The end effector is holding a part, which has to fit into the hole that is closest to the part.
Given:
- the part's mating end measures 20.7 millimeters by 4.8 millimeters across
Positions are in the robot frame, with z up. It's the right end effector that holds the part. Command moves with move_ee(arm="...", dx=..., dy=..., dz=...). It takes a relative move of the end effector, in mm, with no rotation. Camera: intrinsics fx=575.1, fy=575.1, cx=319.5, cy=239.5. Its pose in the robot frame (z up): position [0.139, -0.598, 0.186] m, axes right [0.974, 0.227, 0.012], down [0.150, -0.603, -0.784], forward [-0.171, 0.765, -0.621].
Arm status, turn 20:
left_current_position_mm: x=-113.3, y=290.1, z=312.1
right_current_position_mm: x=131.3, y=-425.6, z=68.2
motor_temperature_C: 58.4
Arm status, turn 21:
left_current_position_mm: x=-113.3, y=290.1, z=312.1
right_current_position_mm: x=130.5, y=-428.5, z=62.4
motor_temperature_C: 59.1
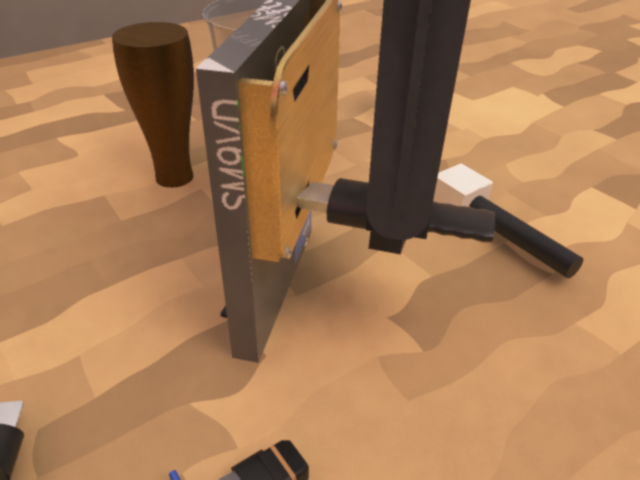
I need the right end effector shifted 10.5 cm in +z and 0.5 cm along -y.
move_ee(arm="right", dx=0.0, dy=-5.0, dz=105.0)

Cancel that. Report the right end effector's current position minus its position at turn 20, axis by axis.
x=-0.8, y=-2.9, z=-5.8
